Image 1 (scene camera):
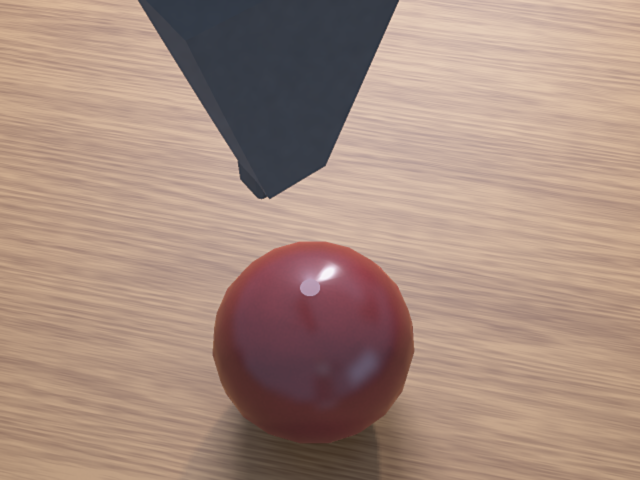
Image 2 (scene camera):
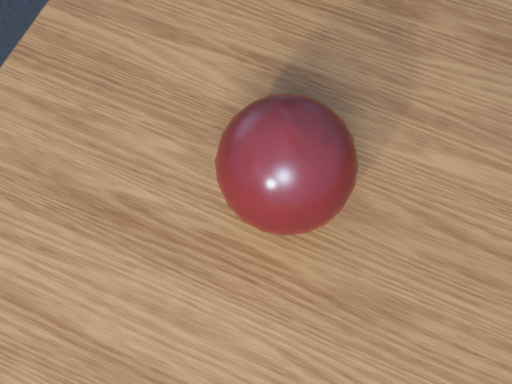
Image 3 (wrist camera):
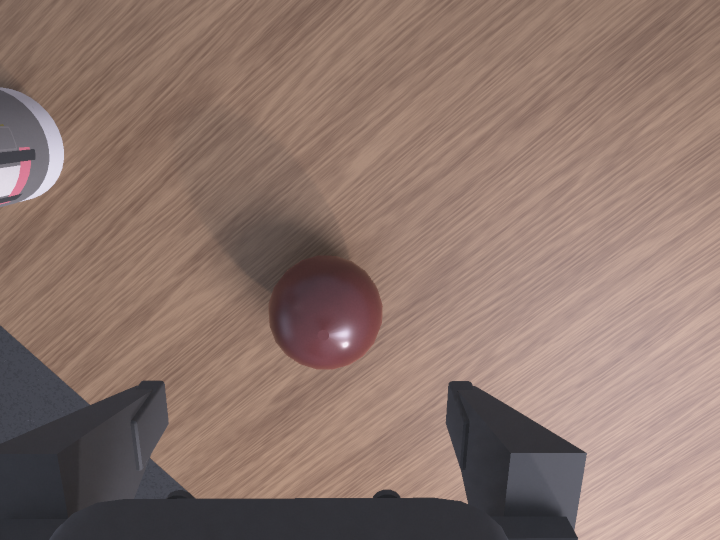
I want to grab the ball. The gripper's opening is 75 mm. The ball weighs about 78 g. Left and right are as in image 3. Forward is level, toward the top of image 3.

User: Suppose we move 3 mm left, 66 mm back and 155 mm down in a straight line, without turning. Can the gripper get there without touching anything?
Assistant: Yes.
